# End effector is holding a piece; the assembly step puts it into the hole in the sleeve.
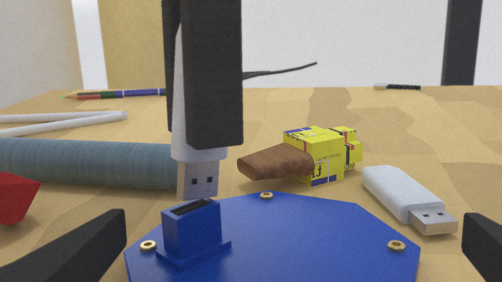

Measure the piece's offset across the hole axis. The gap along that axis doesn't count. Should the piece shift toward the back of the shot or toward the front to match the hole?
Toward the front

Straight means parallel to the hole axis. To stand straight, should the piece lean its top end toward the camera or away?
toward

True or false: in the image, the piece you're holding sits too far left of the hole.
False

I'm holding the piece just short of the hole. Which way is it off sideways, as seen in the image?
Right.

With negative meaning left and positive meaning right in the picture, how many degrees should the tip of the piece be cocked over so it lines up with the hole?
7°

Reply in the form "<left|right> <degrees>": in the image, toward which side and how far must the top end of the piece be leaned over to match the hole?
left 7

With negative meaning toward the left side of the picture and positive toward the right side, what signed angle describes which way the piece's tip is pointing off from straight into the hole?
-7°
